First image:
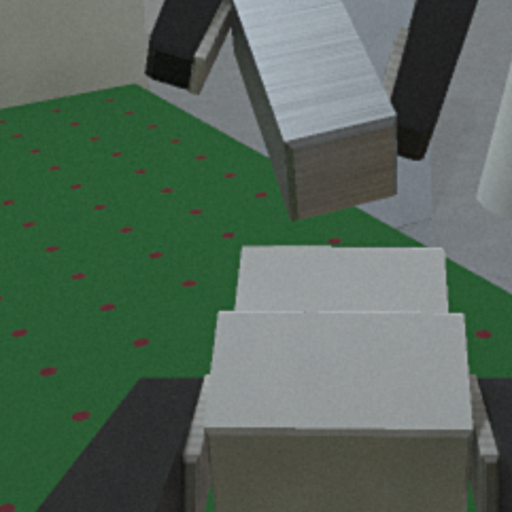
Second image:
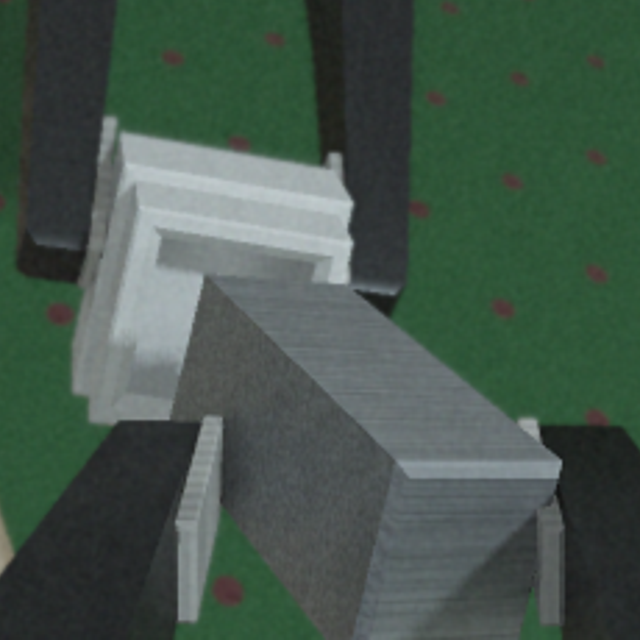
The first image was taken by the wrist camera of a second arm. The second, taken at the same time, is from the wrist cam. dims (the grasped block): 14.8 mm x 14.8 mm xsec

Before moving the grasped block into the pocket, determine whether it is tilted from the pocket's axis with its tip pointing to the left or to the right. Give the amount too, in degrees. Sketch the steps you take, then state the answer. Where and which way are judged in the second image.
Tip at [254, 353]
30 mm back along its center line: [416, 517]
If it were straight, that would be at [301, 512]
The difference has a component of 111.2 px to the right
At about 13.56 px/mm, that's 111.2 / 13.56 = 8.2 mm
Its rear end leans asin(8.2 / 30) = 16° that way, so its tip points to the left
=> left, 16 degrees

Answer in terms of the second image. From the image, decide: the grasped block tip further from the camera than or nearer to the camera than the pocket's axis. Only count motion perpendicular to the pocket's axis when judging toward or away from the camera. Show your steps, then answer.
The second image: tip at [254, 353], pocket at [223, 332]
The first image: tip at [344, 173], pocket at [344, 309]
Let g be the gap along the axis, d the offset away from the second image's camera, and s the offset to the right in the second image
s ≈ 2.4 mm
In the second image it looks 2.5 mm out along the axis: 0.37 g + 0.93 d - 0.02 s = 2.5
In the first image it looks 16.5 mm out along the axis: 0.8 g - 0.55 d + 0.26 s = 16.5
Solving: g = 17.1 mm, d = -4.0 mm
=> nearer

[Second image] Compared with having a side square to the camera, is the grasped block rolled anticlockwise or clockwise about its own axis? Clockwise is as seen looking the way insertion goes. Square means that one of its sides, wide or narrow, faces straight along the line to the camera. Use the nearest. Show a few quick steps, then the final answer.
Across its tip, its midline runs from [237, 421] to [270, 284]
Square to the camera, that would run from [204, 407] to [303, 299]
So it's rolled about 35° anticlockwise
=> anticlockwise

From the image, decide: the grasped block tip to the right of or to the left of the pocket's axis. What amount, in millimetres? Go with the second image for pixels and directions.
right, 2.4 mm

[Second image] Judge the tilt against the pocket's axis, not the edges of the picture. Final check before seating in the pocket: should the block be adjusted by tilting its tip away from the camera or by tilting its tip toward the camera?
It should be adjusted by tilting its tip 8° away from the camera.

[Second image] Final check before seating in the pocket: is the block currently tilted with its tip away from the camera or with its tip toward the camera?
It is tilted with its tip 8° toward the camera.

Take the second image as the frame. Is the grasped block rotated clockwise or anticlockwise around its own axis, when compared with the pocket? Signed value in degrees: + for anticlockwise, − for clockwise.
-1

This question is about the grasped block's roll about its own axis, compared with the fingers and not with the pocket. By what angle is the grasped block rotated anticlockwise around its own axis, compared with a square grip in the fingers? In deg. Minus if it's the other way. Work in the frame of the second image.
-15
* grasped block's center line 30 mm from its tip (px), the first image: [286, 30]
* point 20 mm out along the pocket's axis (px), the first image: [347, 183]
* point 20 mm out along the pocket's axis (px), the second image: [244, 415]
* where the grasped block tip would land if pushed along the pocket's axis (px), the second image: [235, 288]
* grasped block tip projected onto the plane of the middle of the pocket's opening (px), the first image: [341, 283]
